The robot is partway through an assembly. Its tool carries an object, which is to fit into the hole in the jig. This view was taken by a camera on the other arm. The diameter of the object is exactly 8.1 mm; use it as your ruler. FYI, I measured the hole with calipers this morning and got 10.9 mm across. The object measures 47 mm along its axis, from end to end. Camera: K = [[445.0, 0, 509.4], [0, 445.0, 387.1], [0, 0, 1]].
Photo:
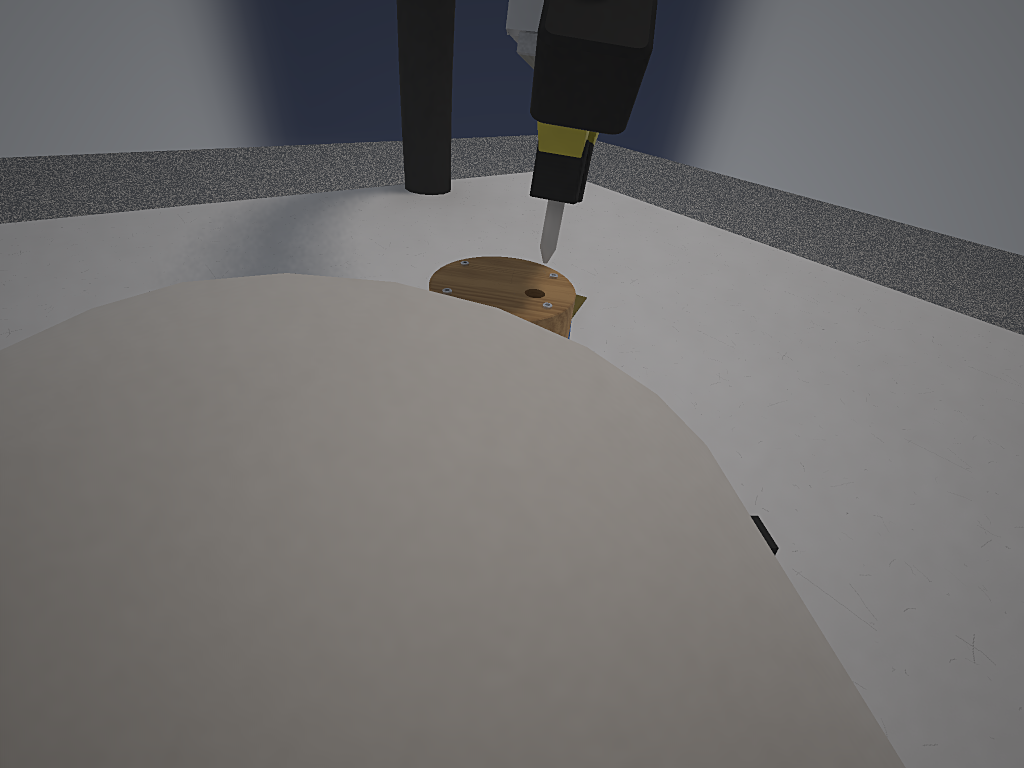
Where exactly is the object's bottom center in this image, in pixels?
[545, 263]
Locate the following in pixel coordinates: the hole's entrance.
[534, 293]
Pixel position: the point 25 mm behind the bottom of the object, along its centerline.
[554, 210]
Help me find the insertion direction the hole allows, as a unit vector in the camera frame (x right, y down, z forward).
[-0.08, 0.79, 0.61]
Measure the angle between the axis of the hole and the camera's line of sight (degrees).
64°
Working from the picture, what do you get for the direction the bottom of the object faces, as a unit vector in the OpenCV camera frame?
[-0.15, 0.88, 0.45]
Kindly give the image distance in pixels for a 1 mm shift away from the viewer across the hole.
0.8
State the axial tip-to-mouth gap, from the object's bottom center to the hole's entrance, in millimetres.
17.4 mm
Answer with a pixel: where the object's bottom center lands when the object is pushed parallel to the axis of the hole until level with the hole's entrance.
[540, 294]
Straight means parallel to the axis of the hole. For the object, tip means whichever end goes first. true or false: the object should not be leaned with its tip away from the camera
false
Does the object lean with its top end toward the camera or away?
away
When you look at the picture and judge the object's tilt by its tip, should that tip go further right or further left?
The tip should go further right.
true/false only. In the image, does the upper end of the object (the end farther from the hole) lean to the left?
false
